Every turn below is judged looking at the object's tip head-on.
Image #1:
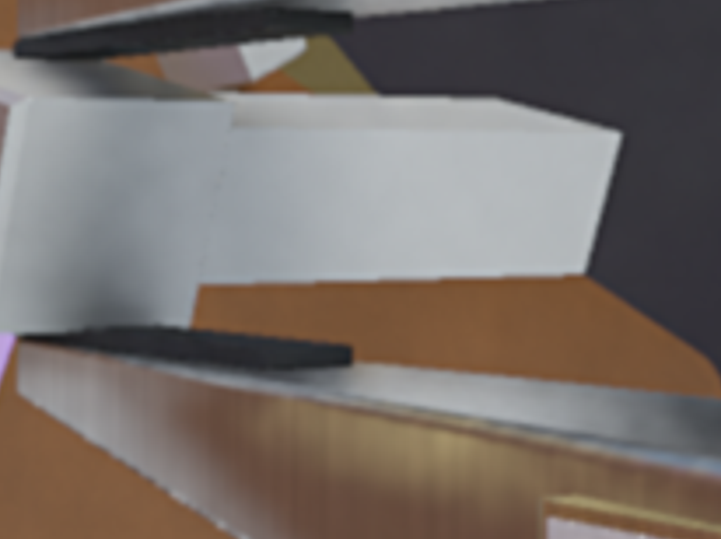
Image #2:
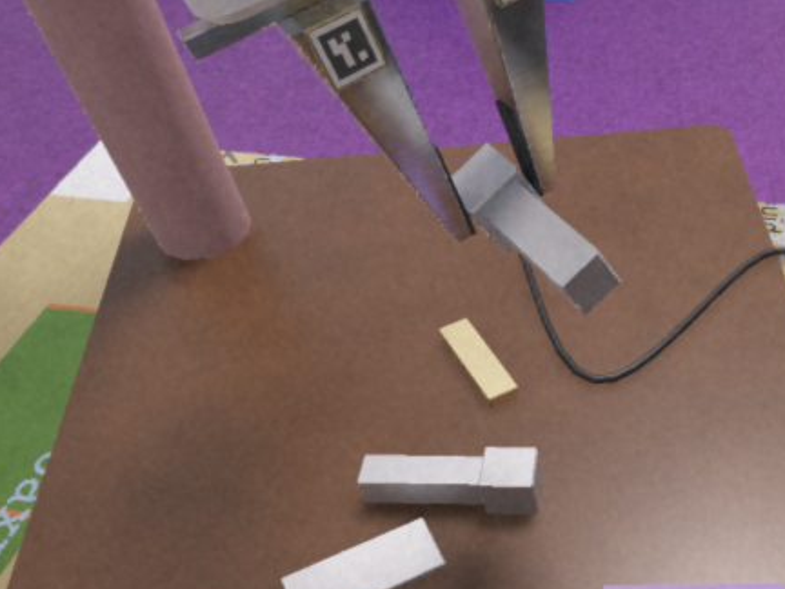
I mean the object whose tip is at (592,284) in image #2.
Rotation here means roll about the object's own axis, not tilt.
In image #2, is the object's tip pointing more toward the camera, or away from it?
Toward
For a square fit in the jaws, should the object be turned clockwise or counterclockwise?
Clockwise
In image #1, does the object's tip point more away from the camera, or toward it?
Away
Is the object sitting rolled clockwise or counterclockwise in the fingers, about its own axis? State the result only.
Counterclockwise
